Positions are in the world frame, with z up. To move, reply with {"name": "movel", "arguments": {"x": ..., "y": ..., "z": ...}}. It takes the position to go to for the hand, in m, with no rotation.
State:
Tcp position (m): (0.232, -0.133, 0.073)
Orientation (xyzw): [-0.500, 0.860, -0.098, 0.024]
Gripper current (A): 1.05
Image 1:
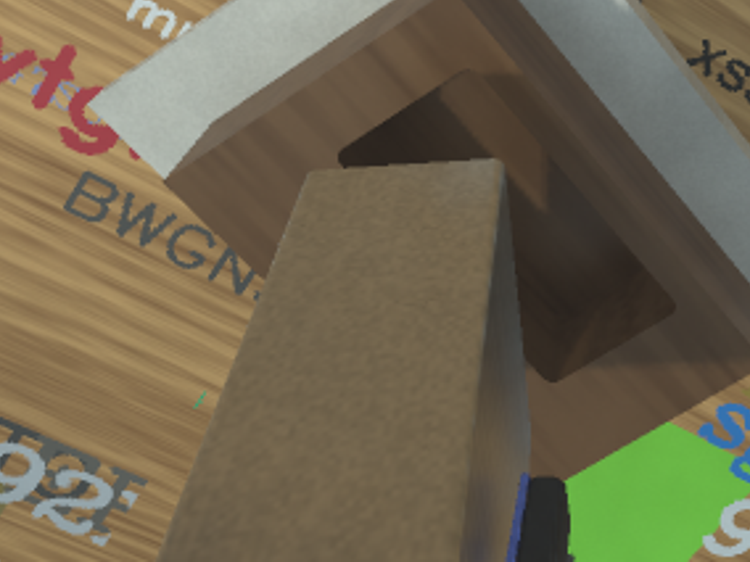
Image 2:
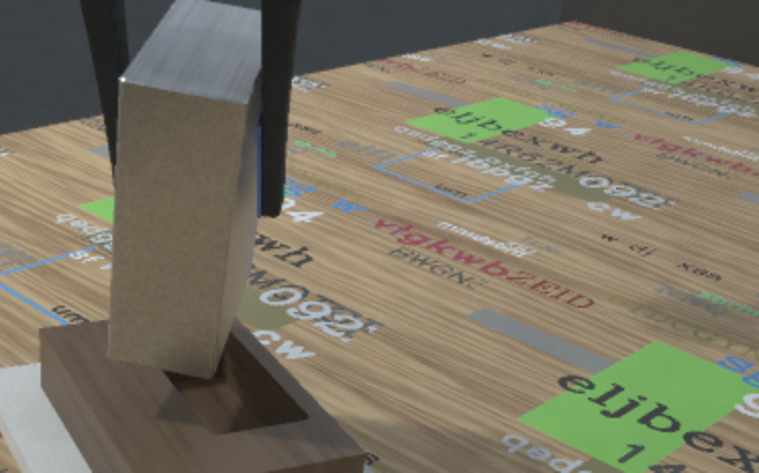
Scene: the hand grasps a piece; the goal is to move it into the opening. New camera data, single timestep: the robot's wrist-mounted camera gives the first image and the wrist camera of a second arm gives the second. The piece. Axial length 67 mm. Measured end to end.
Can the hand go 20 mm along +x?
{"name": "movel", "arguments": {"x": 0.252, "y": -0.133, "z": 0.073}}
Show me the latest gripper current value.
1.05 A
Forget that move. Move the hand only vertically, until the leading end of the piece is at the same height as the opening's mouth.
{"name": "movel", "arguments": {"x": 0.232, "y": -0.133, "z": 0.056}}
